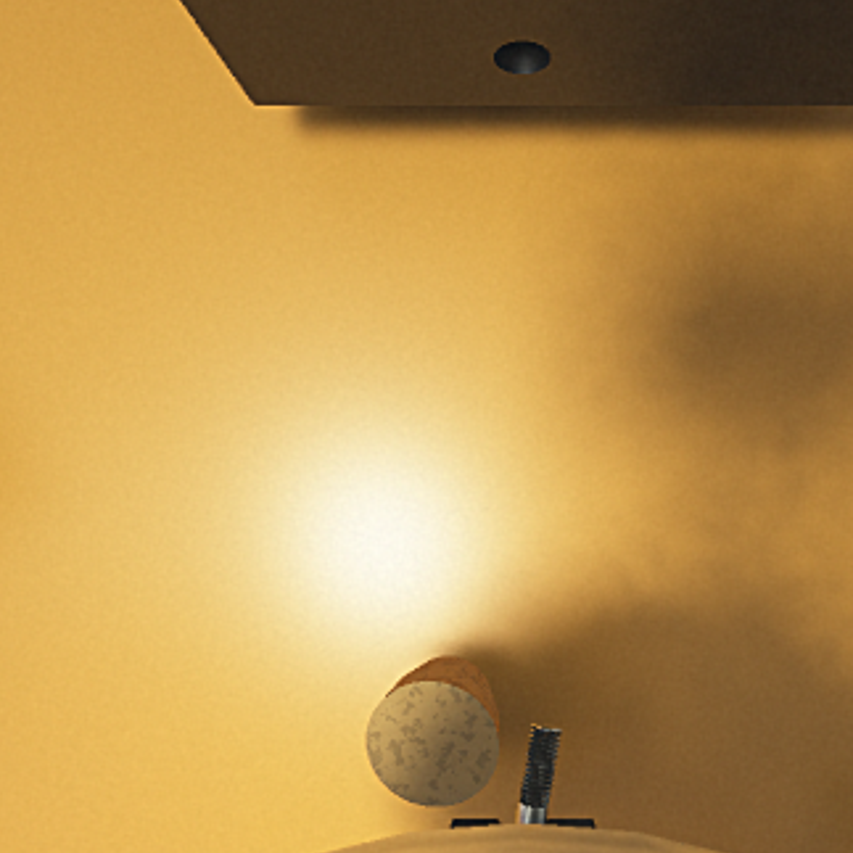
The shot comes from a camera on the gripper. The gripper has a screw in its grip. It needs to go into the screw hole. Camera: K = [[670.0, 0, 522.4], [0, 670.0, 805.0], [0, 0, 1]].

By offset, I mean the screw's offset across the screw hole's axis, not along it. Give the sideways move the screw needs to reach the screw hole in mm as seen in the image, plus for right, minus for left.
-4.4 mm
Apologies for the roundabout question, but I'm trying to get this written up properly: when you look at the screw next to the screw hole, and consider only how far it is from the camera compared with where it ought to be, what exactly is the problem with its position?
It's too far from the camera
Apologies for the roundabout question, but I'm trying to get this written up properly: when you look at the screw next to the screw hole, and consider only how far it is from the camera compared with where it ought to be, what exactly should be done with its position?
Move it closer to the camera
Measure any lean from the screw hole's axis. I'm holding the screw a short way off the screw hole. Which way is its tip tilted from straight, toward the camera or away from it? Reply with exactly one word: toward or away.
away
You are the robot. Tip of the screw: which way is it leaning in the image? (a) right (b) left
a
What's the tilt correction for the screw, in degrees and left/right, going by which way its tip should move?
9° left
